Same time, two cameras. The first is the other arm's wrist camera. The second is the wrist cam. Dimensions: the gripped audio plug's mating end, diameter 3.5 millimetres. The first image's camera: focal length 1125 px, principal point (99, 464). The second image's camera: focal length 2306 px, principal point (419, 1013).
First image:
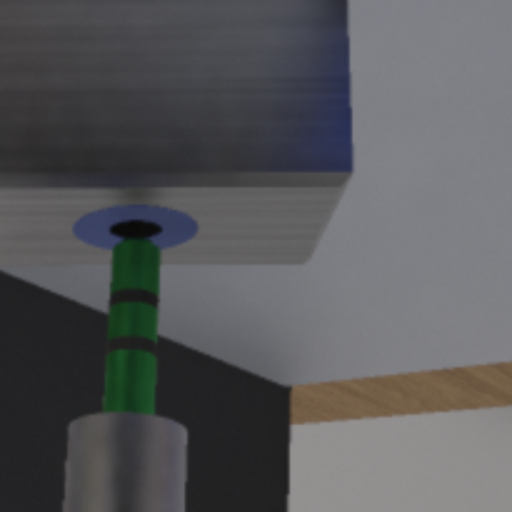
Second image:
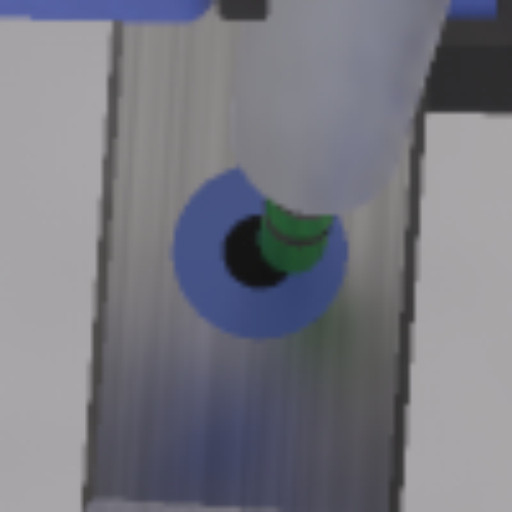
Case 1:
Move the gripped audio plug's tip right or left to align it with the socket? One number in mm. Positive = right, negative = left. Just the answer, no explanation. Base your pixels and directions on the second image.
-2

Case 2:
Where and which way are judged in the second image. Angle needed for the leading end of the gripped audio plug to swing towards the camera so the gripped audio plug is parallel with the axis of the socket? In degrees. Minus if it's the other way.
-2

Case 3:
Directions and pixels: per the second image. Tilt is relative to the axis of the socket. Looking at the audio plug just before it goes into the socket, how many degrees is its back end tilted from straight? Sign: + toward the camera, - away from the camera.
-2°

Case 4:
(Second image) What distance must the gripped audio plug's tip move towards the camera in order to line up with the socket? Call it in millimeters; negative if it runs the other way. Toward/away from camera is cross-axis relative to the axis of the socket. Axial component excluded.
0

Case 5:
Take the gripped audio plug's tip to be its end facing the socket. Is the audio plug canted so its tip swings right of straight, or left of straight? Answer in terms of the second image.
Left

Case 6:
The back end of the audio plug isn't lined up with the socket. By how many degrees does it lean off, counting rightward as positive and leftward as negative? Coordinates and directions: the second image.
+7°
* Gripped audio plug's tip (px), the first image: (136, 244)
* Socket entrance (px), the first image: (135, 229)
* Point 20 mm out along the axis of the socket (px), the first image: (136, 499)
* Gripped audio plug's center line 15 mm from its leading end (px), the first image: (127, 444)
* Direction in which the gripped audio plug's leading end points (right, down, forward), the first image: [0.05, -0.96, 0.27]
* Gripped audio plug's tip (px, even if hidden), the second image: (291, 244)
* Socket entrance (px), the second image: (259, 252)
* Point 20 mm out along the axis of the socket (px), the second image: (239, 100)
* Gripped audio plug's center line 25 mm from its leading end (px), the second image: (342, 16)
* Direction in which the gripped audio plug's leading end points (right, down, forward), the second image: [-0.14, 0.05, 0.99]
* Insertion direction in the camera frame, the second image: [-0.02, 0.01, 1.00]
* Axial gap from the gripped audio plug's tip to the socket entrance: 2 mm
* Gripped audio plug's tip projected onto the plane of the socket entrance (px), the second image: (292, 255)
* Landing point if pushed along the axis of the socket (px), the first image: (136, 220)

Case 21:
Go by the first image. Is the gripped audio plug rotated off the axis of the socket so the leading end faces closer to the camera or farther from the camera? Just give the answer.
Farther

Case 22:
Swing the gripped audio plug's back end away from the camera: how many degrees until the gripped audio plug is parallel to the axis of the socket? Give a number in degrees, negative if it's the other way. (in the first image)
6
